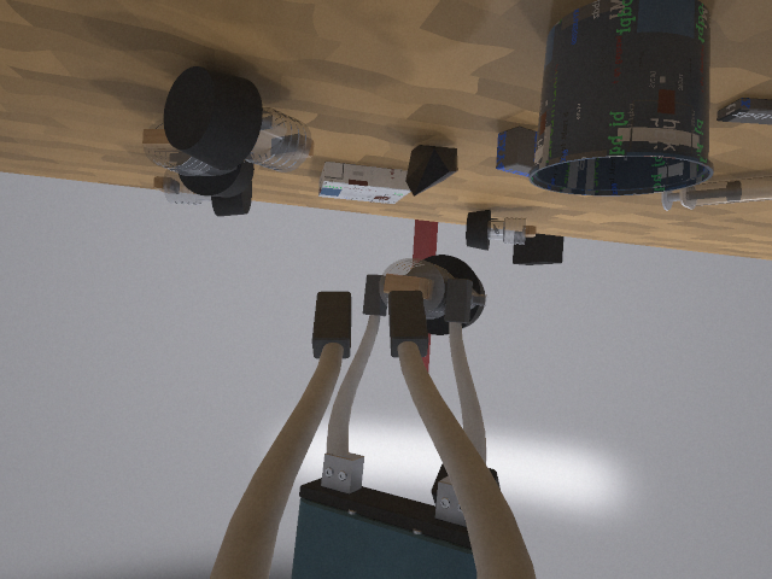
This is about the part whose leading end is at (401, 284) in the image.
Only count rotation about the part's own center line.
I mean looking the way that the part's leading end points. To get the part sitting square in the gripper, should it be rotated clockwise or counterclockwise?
Clockwise

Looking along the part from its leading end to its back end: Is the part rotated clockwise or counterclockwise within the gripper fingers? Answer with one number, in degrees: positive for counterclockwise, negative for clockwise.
-4
